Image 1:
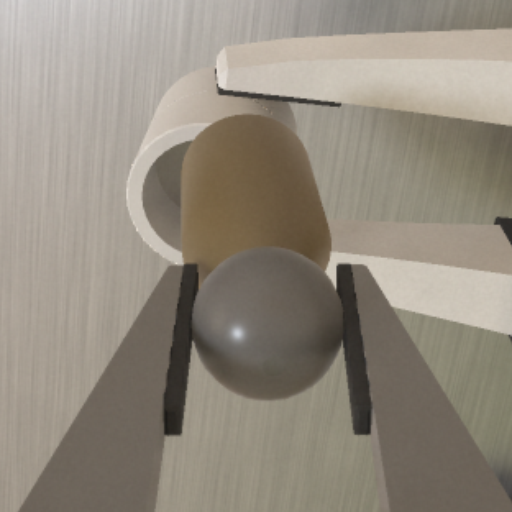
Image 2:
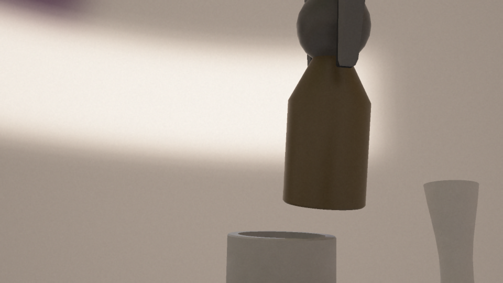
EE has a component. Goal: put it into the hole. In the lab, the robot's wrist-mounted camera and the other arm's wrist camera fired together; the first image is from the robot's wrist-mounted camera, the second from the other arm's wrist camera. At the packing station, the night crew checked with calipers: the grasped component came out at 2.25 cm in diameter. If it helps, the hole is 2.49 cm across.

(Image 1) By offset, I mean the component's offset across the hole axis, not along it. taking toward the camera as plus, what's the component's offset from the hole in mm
+11.3 mm
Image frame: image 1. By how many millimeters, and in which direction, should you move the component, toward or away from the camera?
11.3 mm away from the camera
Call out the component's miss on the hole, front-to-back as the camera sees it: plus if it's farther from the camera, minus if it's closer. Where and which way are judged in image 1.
-11.3 mm
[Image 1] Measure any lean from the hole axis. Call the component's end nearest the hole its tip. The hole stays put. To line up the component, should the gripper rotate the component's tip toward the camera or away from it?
Rotate the tip 2° toward the camera.
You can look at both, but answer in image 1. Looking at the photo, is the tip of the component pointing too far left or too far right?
It's pointing too far left.
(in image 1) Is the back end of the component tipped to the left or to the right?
right
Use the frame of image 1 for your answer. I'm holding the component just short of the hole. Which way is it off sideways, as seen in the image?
Right.
